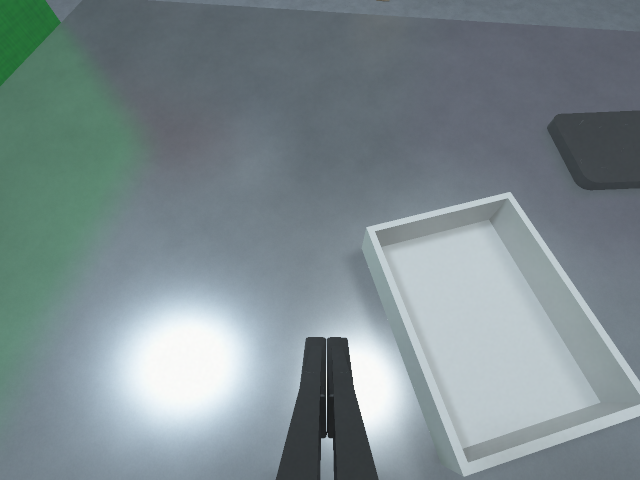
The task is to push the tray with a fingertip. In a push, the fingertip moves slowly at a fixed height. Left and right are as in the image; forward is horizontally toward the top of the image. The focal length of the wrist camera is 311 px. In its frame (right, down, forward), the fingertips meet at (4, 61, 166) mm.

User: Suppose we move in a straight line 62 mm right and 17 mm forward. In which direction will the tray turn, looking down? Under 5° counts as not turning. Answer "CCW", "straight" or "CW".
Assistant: straight

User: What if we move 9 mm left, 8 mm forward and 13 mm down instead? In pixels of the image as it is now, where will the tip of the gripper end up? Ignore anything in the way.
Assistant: (310, 343)

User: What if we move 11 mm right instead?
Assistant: (346, 354)

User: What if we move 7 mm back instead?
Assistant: (326, 367)
